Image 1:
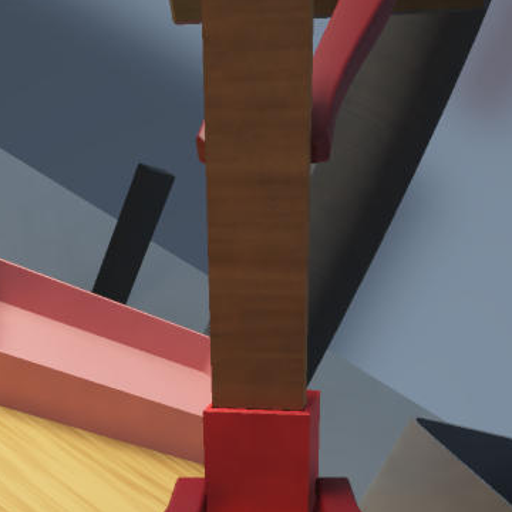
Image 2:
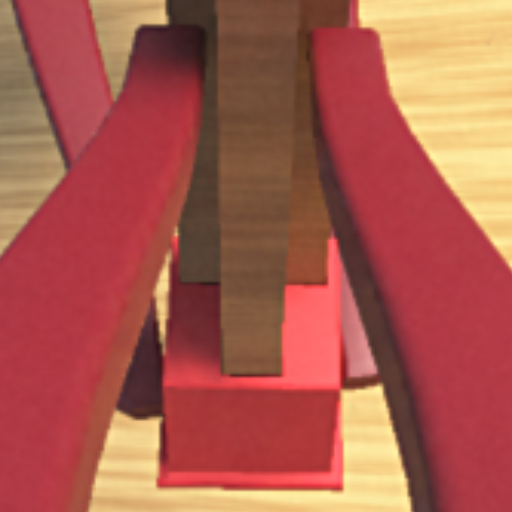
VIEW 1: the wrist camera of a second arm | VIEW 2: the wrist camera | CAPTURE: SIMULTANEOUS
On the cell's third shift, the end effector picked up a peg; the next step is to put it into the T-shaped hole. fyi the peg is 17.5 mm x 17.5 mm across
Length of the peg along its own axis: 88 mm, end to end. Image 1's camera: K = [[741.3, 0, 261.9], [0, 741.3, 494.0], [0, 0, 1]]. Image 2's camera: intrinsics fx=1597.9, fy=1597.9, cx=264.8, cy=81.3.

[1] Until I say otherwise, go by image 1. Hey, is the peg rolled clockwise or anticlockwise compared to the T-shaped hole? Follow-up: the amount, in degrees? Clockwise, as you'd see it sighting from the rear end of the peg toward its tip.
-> 0.0 degrees

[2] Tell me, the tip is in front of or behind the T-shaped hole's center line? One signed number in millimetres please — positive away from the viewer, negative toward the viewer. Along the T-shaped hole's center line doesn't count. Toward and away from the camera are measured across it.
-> 0.0

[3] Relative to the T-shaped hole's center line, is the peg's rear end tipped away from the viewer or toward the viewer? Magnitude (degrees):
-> 0.0 degrees
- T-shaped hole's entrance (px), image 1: (264, 399)
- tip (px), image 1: (264, 398)
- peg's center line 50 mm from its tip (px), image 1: (264, 120)
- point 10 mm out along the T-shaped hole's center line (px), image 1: (264, 348)
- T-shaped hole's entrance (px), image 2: (253, 308)
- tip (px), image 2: (253, 308)
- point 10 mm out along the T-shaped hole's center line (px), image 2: (253, 263)
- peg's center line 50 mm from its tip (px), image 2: (257, 36)
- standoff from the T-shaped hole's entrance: 0.2 mm
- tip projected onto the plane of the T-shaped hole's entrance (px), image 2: (253, 308)
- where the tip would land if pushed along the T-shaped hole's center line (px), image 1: (264, 399)
